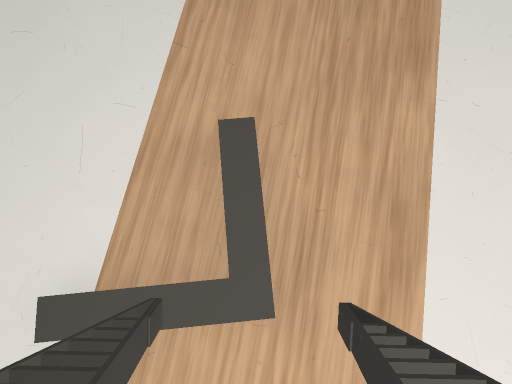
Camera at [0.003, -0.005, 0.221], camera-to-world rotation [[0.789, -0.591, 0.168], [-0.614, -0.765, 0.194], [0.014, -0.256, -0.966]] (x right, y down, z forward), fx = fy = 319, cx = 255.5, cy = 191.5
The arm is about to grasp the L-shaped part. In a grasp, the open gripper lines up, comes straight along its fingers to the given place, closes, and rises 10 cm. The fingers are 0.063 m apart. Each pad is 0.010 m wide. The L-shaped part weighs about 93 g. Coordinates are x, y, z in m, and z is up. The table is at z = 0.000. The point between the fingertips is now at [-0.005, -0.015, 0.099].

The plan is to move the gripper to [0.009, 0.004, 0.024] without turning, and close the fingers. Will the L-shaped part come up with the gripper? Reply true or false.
false

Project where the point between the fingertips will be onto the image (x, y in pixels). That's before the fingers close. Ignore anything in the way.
[249, 257]
